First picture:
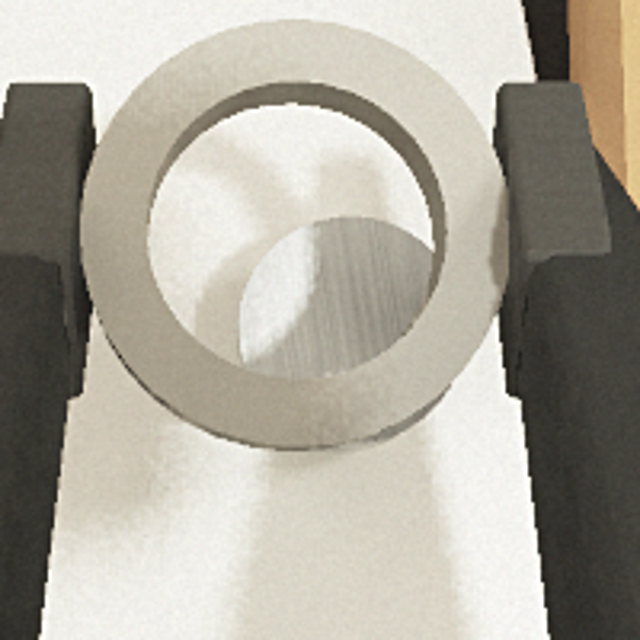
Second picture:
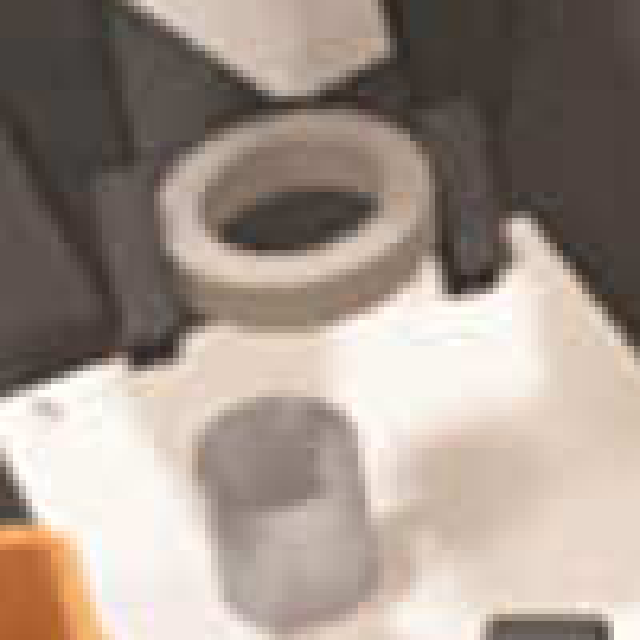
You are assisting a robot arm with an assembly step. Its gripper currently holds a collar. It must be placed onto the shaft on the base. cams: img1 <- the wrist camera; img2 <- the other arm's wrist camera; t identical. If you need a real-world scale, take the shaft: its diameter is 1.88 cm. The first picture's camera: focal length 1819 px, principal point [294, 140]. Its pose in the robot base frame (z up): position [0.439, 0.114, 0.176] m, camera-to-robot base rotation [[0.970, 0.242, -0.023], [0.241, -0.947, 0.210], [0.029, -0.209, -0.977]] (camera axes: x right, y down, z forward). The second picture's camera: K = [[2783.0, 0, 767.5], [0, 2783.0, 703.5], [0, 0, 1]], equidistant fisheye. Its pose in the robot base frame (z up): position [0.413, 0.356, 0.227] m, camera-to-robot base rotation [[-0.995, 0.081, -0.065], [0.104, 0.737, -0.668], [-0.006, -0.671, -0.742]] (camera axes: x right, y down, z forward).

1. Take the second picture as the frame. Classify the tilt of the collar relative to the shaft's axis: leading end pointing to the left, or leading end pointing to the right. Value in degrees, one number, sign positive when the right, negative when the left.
2
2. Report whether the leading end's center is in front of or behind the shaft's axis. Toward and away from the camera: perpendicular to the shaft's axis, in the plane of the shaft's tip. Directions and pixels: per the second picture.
In front
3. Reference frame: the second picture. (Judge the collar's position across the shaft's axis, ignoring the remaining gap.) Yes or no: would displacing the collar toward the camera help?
No
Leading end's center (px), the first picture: [291, 243]
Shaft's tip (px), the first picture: [352, 328]
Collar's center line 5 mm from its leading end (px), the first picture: [296, 231]
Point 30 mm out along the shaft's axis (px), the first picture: [379, 279]
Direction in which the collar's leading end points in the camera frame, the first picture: [-0.07, 0.21, 0.97]
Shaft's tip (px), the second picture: [275, 450]
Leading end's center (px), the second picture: [302, 245]
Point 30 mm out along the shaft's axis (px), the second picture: [238, 232]
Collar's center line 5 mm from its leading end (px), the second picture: [294, 206]
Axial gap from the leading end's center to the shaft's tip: 28.5 mm
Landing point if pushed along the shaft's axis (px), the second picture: [333, 452]
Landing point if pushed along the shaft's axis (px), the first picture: [281, 296]
